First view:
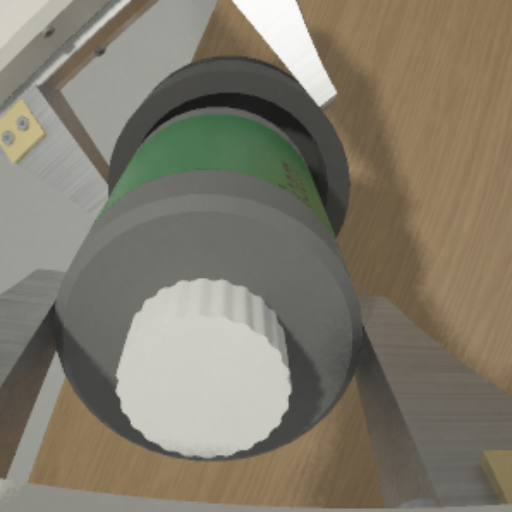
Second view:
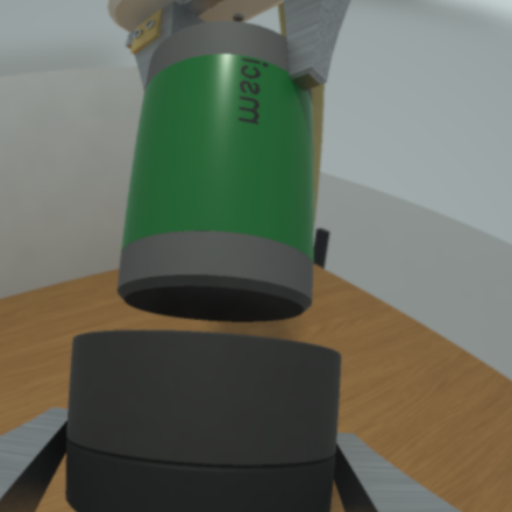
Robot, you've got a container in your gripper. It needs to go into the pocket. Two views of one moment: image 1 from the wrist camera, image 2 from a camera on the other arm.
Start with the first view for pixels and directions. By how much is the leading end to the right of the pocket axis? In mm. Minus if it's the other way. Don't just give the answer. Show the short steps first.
Leading end at (218, 198), pocket at (228, 191)
Gap along the axis ≈ 10.9 mm
Pushed straight in, it lands at (219, 187)
Its miss has a component of 9.6 px to the left
Scale that way ≈ 3.44 px/mm
Offset = 9.6 / 3.44 = 2.8 mm
Answer: -2.8

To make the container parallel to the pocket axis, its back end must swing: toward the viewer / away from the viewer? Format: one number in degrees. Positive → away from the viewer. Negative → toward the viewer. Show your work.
If it were straight, the container would be seen about 18° from end-on
It's seen about 18° from end-on
Its back end leans 18 - 18 = 0°
Answer: 0

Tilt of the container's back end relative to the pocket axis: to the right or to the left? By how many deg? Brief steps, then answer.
Leading end at (218, 198)
50 mm back along its center line: (212, 274)
If it were straight, that would be at (212, 274)
The difference has a component of 0.0 px to the right
At about 4.92 px/mm, that's 0.0 / 4.92 = 0.0 mm
Its back end leans asin(0.0 / 50) = 0° that way
Answer: 0°

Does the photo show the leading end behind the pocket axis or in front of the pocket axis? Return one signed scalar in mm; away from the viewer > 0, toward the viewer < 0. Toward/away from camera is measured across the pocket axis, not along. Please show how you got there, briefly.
The first view: leading end at (218, 198), pocket at (228, 191)
The second view: leading end at (213, 307), pocket at (206, 348)
Let g be the gap along the axis, d the offset away from the first view's camera, and s the offset to the right in the first view
s ≈ -2.8 mm
In the first view it looks 2.0 mm out along the axis: 0.3 g + 0.95 d + 0.02 s = 2.0
In the second view it looks 11.1 mm out along the axis: 1.0 g - 0.07 d - 0.06 s = 11.1
Solving: g = 10.8 mm, d = -1.3 mm
Answer: -1.3

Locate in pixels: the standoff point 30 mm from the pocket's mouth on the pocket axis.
(227, 227)

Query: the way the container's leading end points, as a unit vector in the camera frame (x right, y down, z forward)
[0.00, -0.32, 0.95]

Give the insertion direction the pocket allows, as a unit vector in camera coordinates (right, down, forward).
[0.00, -0.32, 0.95]

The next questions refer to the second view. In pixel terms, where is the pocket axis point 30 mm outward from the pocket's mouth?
(213, 242)

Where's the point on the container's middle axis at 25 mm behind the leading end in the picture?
(219, 220)

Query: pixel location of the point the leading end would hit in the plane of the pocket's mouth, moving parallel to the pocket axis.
(211, 348)

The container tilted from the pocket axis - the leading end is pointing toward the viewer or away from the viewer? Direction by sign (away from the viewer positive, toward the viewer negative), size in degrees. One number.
0
